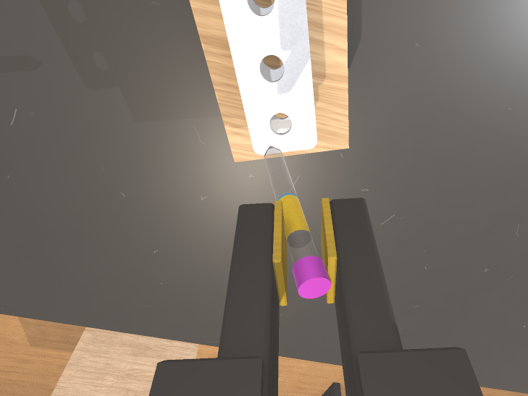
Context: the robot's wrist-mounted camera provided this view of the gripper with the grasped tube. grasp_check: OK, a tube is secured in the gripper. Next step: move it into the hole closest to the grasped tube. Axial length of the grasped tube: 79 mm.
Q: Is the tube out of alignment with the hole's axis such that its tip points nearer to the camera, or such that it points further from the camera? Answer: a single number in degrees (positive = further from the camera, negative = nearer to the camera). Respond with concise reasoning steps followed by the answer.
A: Tip at [270, 148]
50 mm back along its center line: [293, 221]
If it were straight, that would be at [265, 217]
The difference has a component of 4.4 px further from the camera
At about 2.33 px/mm, that's 4.4 / 2.33 = 1.9 mm
Its back end leans asin(1.9 / 50) = 2° that way, so its tip points nearer to the camera
=> -2
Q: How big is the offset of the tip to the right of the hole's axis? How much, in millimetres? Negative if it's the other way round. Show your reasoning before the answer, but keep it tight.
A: Tip at [270, 148], hole at [280, 124]
Gap along the axis ≈ 24.8 mm
Pushed straight in, it lands at [272, 124]
Its miss has a component of 7.9 px to the left
Scale that way ≈ 2.02 px/mm
Offset = 7.9 / 2.02 = 3.9 mm
=> -3.9
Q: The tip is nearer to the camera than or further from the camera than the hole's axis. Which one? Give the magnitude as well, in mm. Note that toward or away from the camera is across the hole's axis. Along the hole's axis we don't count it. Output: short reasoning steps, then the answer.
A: Tip at [270, 148], hole at [280, 124]
Gap along the axis ≈ 24.8 mm
Pushed straight in, it lands at [272, 124]
Its miss has a component of 1.4 px further from the camera
Scale that way ≈ 2.0 px/mm
Offset = 1.4 / 2.0 = 0.7 mm
=> 0.7 mm further
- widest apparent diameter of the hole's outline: 22 px
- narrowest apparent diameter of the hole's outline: 22 px
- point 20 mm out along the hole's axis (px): [279, 142]
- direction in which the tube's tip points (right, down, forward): [-0.21, -0.73, 0.65]
